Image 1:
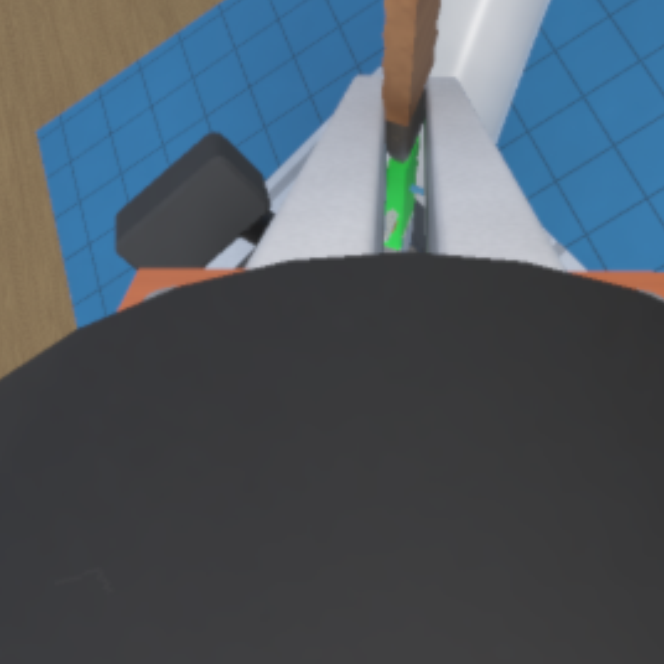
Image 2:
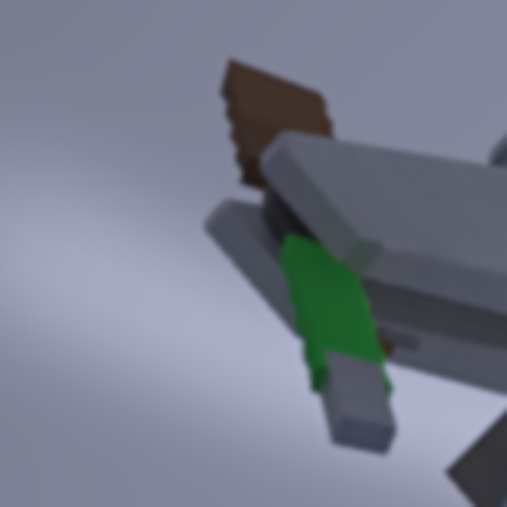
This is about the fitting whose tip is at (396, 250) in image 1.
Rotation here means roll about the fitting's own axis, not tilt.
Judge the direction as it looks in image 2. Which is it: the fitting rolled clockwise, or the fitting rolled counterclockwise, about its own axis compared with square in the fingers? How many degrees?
19° counterclockwise

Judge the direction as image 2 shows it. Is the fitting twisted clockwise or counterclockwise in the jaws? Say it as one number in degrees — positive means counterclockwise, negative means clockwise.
19

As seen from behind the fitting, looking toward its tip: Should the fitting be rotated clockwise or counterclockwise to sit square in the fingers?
Counterclockwise

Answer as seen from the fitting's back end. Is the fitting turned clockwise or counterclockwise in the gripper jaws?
Clockwise
